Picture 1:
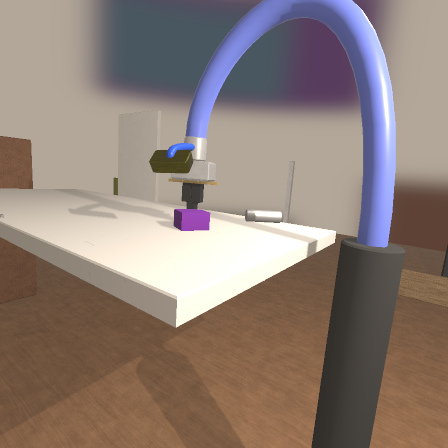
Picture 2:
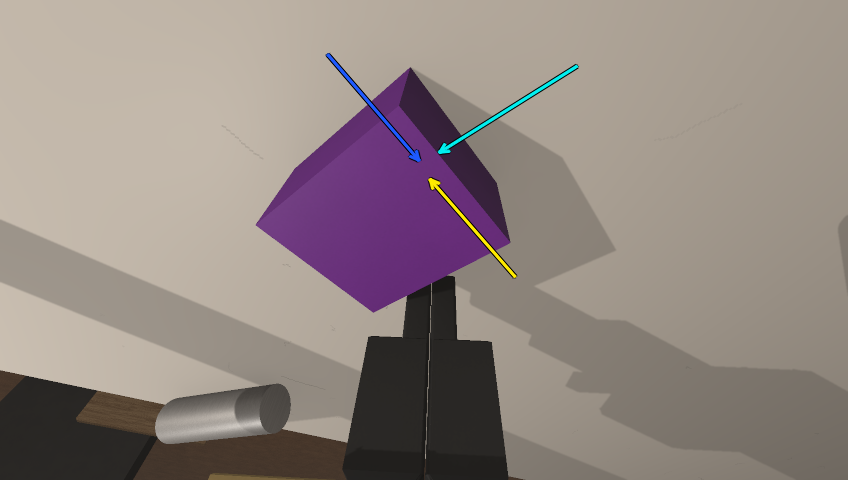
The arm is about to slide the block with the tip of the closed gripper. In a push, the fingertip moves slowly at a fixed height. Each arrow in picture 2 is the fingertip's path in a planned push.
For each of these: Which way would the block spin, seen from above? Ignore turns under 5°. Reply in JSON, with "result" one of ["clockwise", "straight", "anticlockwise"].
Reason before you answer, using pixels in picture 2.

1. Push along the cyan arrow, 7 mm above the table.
Center of mass: (390, 201)
Path: (576, 66) to (440, 152)
Looking along the push, its line passes 1 mm right of the center of mass.
That leaves almost no lever to turn it.
Answer: {"result": "straight"}
